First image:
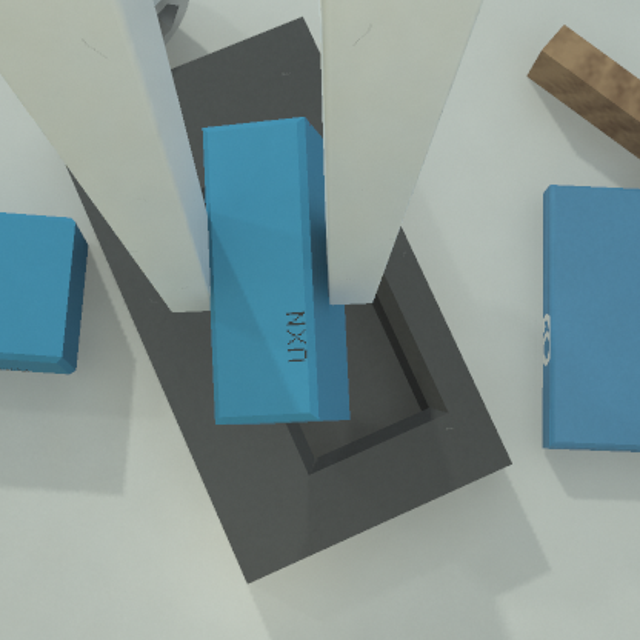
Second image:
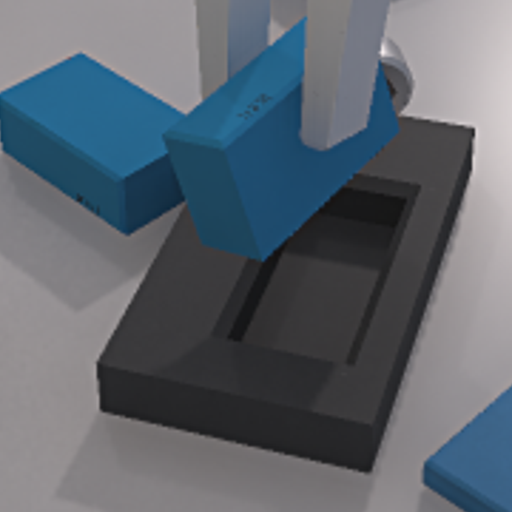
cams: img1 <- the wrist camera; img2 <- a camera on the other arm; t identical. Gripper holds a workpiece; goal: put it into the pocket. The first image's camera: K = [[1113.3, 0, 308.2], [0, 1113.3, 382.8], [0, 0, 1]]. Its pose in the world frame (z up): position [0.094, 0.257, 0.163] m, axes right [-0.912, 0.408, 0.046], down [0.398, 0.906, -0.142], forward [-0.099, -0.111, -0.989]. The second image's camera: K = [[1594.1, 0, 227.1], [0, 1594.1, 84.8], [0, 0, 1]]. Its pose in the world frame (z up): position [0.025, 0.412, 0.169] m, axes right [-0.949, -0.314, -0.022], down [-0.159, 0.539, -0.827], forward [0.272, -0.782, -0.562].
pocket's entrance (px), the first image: (315, 303)
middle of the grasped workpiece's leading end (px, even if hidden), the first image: (299, 291)
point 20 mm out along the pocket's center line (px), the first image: (323, 268)
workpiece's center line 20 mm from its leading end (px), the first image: (259, 271)
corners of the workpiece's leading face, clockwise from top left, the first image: (255, 171), (332, 164), (344, 413), (266, 417)
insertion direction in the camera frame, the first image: [-0.05, 0.14, 0.99]
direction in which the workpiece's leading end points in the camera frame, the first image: [0.22, 0.03, 0.98]
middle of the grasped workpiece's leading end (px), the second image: (304, 190)
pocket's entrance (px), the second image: (322, 255)
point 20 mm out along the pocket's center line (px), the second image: (323, 151)
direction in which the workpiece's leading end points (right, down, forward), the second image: [0.29, 0.84, 0.45]
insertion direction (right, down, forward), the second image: [0.02, 0.83, 0.56]
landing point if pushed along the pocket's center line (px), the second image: (304, 251)
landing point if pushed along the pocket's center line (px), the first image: (296, 310)
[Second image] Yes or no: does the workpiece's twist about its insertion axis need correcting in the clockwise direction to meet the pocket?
No
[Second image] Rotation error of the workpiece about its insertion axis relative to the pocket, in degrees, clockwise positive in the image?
+22
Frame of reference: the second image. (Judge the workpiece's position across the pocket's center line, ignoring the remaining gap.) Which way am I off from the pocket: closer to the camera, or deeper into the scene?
Deeper into the scene.
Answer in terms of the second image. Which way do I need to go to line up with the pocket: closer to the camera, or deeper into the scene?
Closer to the camera.
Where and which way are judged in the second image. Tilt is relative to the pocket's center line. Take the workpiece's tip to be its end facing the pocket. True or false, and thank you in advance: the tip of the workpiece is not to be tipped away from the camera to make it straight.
False
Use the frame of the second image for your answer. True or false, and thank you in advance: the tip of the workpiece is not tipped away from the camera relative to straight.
True
